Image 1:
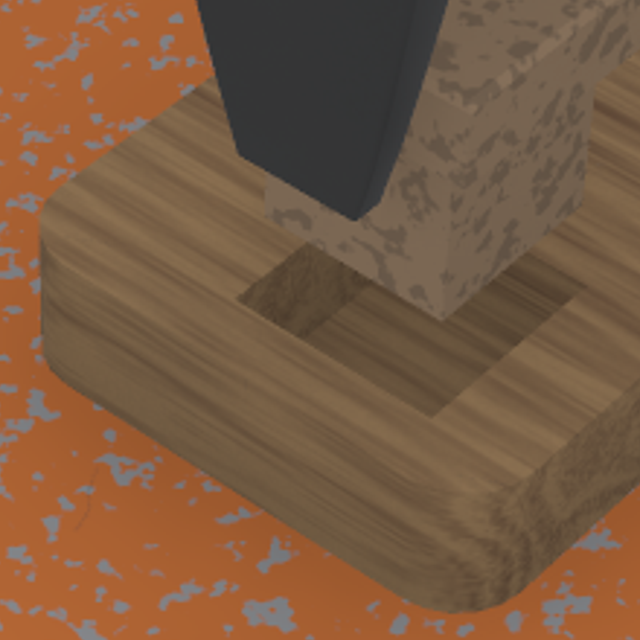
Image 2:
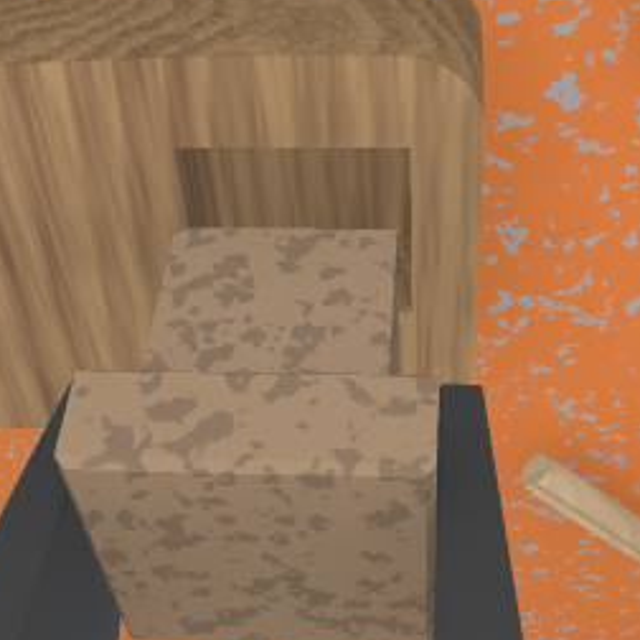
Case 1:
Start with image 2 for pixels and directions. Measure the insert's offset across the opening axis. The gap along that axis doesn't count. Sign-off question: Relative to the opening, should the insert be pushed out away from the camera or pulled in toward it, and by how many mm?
Out away from the camera, 2 mm
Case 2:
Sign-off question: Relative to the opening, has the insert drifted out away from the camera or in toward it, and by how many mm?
In toward the camera, 2 mm
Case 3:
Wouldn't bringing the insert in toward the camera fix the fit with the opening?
No
